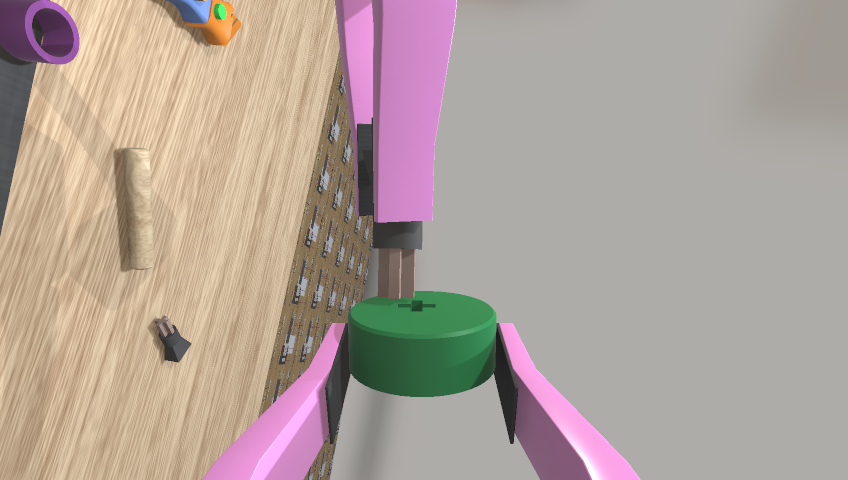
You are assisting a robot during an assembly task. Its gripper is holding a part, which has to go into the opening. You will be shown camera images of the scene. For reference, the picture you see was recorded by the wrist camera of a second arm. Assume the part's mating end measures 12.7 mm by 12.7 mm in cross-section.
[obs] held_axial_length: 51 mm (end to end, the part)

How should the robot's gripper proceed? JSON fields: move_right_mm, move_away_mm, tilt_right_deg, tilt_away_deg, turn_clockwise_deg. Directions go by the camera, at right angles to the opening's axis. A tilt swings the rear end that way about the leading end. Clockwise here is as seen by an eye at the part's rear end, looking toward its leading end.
{"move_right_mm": 7.1, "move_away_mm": -4.9, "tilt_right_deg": -1, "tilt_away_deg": -10, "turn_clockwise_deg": -4}
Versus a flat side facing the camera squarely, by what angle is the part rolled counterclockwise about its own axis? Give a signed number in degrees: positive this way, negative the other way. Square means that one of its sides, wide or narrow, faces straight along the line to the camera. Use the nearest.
-7
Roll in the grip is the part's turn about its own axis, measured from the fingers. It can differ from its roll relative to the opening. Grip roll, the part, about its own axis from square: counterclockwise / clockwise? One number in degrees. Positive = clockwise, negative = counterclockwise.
26
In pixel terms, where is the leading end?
(396, 297)
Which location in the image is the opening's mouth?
(416, 305)
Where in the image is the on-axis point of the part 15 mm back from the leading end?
(397, 255)
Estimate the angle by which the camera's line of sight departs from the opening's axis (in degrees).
73 deg
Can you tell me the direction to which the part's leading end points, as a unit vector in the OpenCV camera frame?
[-0.02, 1.00, -0.03]
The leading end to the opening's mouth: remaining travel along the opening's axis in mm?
1.6 mm
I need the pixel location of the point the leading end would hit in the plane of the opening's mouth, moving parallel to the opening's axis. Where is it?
(396, 301)
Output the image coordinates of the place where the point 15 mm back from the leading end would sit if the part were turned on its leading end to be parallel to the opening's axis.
(395, 255)
